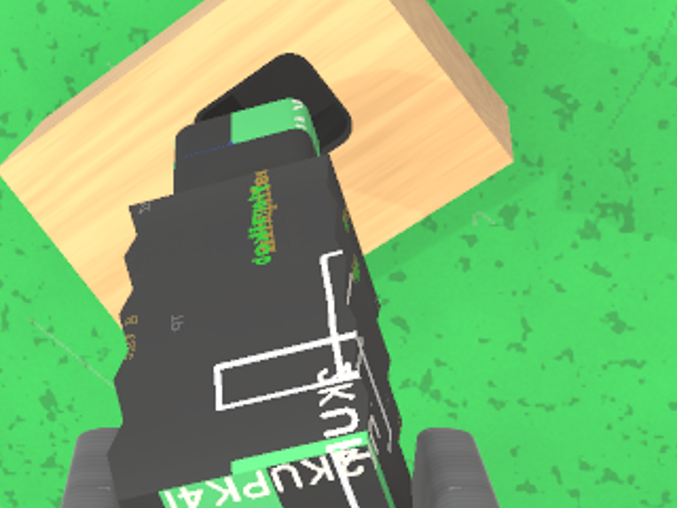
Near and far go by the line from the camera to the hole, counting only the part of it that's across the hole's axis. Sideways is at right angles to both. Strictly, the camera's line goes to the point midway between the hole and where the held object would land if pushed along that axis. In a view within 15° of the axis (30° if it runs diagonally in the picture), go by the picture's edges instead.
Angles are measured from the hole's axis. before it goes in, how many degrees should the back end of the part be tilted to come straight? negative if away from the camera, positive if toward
+9°

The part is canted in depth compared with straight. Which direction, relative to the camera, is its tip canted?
Toward the camera

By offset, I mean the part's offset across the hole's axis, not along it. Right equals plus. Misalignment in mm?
-1.7 mm

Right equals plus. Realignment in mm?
1.7 mm

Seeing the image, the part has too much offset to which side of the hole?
The left

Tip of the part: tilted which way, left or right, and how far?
16° to the left

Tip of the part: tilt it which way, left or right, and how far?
16° to the right

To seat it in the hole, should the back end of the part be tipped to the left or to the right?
left

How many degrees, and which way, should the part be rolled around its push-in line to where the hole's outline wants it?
22° counterclockwise.

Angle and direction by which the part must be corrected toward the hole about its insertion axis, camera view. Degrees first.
22° counterclockwise

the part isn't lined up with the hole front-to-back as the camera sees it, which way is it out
forward, toward the camera
